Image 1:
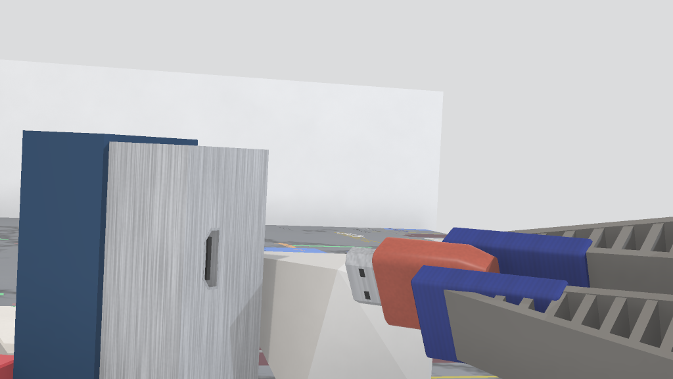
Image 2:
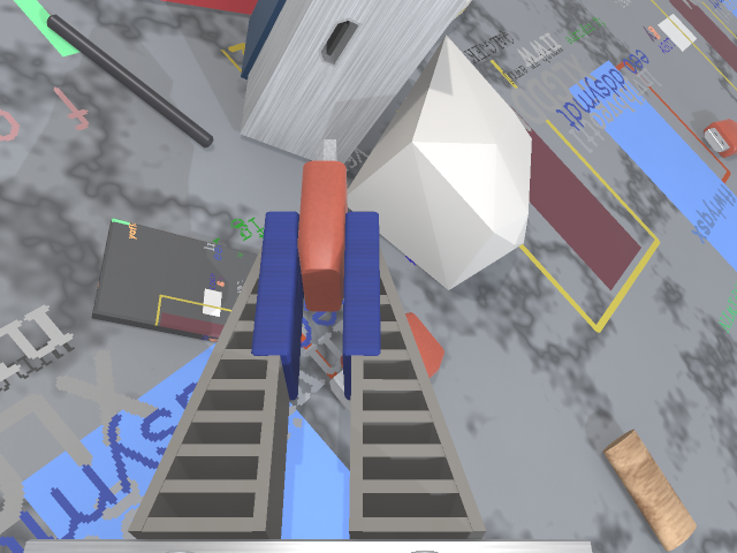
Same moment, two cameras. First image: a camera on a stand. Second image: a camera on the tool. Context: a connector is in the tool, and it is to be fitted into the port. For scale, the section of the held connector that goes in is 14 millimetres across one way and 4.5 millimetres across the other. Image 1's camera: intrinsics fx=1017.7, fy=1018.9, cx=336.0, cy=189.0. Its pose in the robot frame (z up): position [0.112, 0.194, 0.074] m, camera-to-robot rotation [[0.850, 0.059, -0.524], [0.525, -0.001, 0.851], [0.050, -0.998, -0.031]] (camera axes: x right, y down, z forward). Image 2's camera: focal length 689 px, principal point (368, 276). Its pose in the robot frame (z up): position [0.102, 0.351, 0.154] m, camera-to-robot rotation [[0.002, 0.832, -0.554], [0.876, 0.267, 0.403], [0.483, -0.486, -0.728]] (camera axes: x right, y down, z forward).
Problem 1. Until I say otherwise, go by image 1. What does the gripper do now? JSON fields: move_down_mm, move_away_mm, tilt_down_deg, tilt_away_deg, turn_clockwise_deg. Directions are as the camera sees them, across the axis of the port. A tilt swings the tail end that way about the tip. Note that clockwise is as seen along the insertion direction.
{"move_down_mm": -0.3, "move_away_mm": 1.4, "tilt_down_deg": 0, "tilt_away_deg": 0, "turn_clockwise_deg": 29}

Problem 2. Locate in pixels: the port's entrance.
(211, 258)

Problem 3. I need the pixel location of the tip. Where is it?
(353, 277)

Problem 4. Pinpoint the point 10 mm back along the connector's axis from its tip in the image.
(390, 281)

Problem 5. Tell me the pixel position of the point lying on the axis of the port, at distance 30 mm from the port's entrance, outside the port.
(308, 270)

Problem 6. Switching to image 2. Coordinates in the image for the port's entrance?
(337, 41)

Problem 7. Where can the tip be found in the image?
(327, 160)

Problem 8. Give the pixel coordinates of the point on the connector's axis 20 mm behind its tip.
(324, 229)

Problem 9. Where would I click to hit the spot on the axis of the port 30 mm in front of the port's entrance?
(334, 121)

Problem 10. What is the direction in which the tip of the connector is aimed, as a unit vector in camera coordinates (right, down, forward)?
[0.00, -0.83, 0.55]

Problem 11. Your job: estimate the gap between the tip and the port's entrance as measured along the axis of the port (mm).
43.4

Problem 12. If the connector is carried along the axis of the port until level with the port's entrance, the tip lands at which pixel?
(332, 39)

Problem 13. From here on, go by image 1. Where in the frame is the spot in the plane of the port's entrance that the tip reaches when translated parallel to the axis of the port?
(208, 259)
